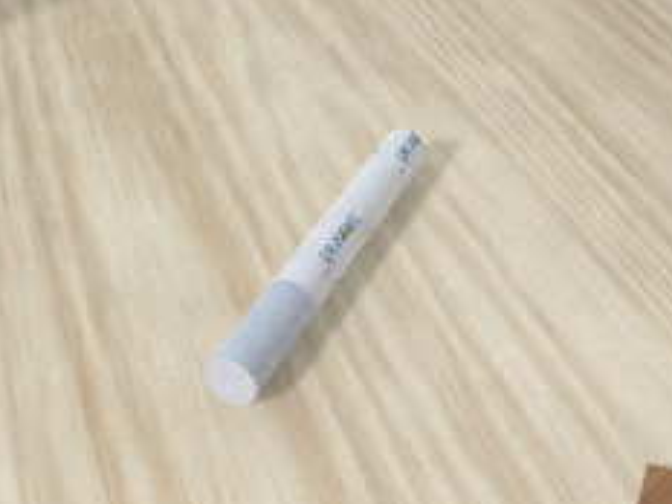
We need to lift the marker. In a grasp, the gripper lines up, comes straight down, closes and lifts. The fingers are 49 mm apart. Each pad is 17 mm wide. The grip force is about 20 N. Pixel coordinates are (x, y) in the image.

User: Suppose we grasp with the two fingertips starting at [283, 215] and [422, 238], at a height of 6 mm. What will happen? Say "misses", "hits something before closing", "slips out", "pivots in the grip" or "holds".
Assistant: holds
